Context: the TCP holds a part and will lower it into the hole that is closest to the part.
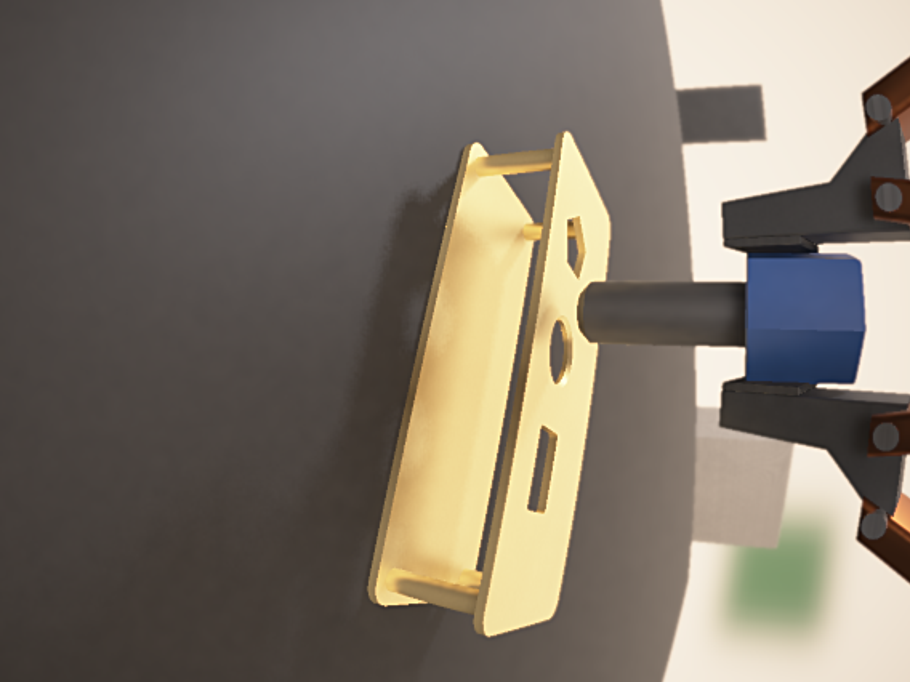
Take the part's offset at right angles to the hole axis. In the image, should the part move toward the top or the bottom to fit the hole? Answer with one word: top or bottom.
bottom
